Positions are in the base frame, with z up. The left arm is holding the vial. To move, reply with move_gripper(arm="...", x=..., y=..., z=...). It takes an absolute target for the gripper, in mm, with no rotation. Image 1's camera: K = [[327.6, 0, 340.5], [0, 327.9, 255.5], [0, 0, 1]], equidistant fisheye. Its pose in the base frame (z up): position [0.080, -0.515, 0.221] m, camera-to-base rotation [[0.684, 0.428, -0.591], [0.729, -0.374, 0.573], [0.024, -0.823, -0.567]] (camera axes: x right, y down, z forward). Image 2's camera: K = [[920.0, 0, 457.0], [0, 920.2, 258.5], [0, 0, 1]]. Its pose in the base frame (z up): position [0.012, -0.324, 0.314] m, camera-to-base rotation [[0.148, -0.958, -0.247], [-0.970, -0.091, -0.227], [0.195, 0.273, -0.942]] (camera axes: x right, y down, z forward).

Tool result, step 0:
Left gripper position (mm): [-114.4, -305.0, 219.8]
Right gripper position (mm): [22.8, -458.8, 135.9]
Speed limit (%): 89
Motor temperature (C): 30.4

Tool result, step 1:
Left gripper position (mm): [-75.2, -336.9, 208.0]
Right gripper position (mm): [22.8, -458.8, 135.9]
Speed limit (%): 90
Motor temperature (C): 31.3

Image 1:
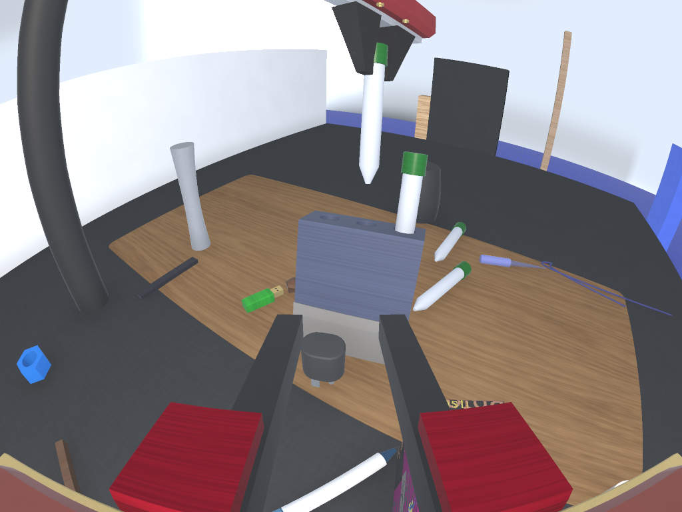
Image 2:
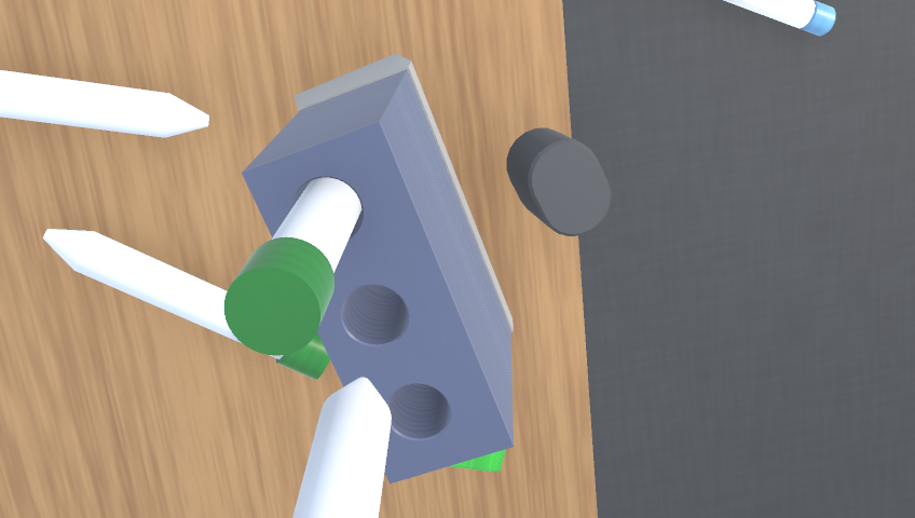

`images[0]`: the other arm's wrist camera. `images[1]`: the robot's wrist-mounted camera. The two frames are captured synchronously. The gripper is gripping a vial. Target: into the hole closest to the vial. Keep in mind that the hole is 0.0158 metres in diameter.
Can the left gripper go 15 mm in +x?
move_gripper(arm="left", x=-60.2, y=-336.9, z=208.0)
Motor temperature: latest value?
31.3 C
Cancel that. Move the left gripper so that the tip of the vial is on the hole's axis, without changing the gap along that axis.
move_gripper(arm="left", x=-73.1, y=-335.5, z=208.0)
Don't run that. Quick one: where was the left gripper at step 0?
[-114.4, -305.0, 219.8]
